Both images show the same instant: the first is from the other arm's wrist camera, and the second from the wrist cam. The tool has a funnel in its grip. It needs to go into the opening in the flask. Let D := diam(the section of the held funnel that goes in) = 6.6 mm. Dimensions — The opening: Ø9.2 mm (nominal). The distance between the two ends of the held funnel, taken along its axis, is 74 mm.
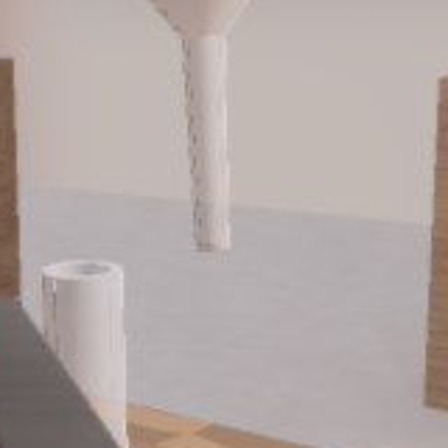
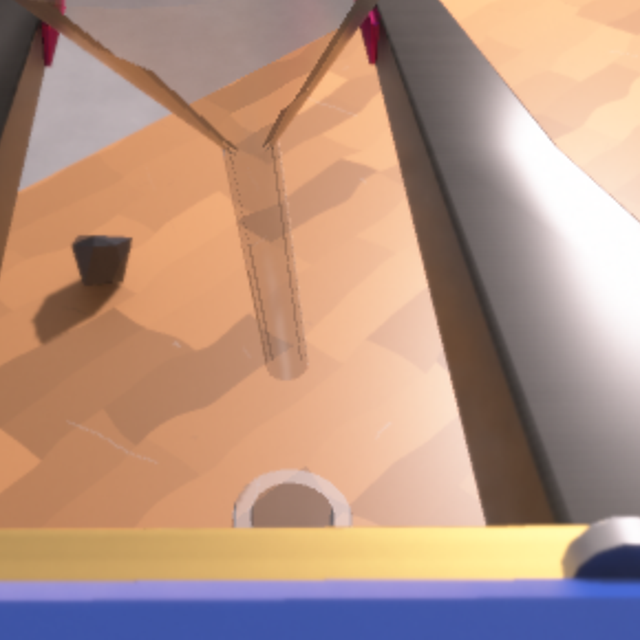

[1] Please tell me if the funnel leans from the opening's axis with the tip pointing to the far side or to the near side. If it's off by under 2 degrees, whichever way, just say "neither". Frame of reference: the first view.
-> Near side
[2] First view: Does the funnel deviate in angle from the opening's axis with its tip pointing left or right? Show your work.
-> Tip at (212, 249)
30 mm back along its center line: (204, 61)
If it were straight, that would be at (213, 61)
The difference has a component of 8.0 px left
At about 6.61 px/mm, that's 8.0 / 6.61 = 1.2 mm
Its upper end leans asin(1.2 / 30) = 2° that way, so its tip points right
=> Right
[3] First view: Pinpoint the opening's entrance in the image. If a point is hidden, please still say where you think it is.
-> (82, 269)
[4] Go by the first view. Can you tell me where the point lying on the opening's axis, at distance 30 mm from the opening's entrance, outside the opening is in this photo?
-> (78, 85)
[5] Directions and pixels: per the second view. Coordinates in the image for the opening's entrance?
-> (292, 516)
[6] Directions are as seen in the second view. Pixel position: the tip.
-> (287, 364)
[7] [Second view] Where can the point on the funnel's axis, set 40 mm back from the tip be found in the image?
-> (241, 91)
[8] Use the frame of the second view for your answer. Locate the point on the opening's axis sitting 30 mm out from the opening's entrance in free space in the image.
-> (298, 297)
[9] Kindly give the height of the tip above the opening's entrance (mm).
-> 2.5 mm
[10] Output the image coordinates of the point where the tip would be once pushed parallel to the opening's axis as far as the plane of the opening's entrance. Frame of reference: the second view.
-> (287, 380)
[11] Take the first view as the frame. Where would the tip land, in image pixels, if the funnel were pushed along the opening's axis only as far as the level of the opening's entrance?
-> (212, 264)
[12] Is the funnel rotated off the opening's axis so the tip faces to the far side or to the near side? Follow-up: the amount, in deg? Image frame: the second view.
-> Far side, 2 degrees
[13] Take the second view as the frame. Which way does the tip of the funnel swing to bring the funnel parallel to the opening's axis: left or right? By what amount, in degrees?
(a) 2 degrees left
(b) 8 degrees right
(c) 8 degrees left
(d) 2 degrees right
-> c
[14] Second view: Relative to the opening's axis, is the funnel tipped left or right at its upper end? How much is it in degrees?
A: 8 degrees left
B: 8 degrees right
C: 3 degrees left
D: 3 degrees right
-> A
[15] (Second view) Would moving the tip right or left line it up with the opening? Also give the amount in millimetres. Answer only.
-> Right, 1.0 mm
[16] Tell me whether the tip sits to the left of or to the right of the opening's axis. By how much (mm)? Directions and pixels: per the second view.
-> Left, 1.0 mm
